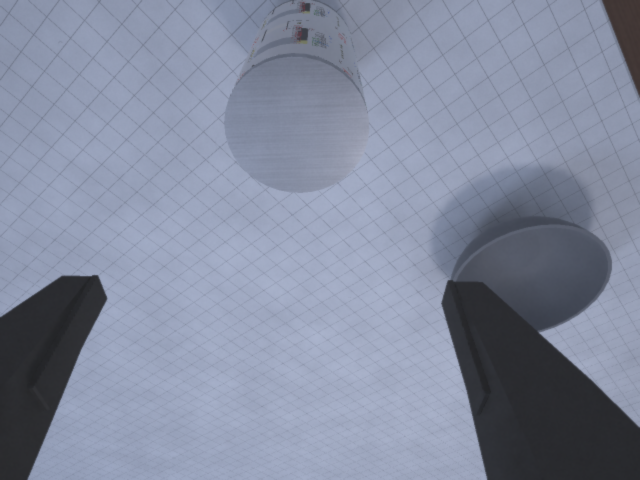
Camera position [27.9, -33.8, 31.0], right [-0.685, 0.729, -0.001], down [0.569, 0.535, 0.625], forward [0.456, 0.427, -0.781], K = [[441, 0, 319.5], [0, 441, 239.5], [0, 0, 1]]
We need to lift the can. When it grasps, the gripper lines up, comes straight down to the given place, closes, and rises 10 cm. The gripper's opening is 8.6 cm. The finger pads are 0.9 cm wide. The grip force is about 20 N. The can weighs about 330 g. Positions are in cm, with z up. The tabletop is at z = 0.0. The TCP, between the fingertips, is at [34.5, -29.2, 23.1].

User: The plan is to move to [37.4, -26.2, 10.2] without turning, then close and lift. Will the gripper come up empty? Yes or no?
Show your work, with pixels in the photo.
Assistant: Open fingertips: [221, 172] and [381, 175]
Their height above the table: 10.2 cm
Way in: clear.
The fingers overlap it by 2.0 cm from their tips.
They meet a corner or a slope.
That's too steep for friction to hold.
Answer: Yes
